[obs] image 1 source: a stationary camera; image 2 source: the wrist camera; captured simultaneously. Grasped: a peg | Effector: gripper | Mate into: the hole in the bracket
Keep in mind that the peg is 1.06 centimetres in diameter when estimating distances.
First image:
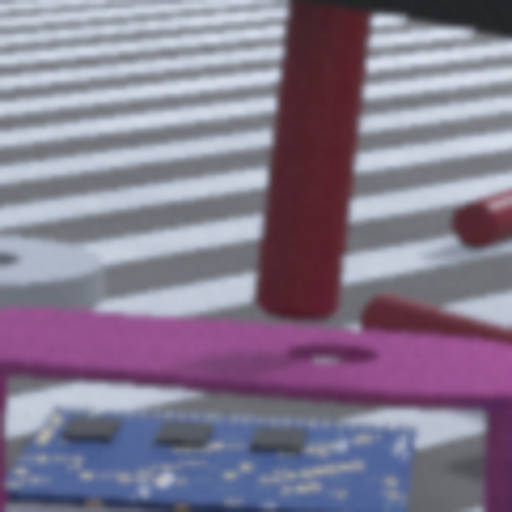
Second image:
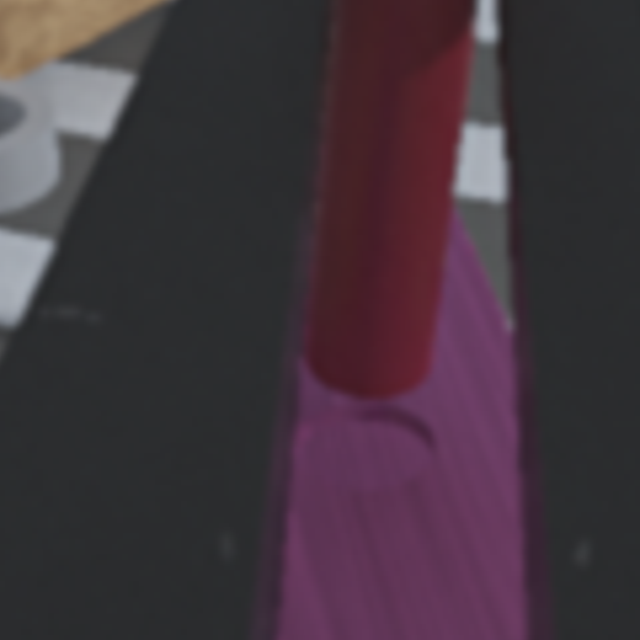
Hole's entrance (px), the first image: (332, 353)
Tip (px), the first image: (294, 316)
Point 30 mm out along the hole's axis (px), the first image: (335, 106)
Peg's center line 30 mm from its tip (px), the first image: (322, 72)
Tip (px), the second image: (366, 369)
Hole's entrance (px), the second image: (364, 444)
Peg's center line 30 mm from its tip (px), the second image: (399, 67)
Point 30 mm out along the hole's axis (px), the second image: (365, 129)
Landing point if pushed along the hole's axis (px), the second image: (366, 405)
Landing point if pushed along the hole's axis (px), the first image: (294, 348)
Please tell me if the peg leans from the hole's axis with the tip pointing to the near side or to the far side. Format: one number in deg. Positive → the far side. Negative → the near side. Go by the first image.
-2
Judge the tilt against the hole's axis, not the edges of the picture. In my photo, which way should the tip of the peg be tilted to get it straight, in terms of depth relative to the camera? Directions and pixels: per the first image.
Away from the camera
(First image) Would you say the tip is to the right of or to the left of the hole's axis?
Left
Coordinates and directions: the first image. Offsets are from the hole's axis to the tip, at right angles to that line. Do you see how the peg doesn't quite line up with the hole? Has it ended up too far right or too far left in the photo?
It's ended up too far left.
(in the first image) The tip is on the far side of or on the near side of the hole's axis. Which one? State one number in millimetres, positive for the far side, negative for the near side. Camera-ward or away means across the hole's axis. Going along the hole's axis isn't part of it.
2
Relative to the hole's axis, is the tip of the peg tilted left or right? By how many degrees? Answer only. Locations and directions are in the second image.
Left, 4°
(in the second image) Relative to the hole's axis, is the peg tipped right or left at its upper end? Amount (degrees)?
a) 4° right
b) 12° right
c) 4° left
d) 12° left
a
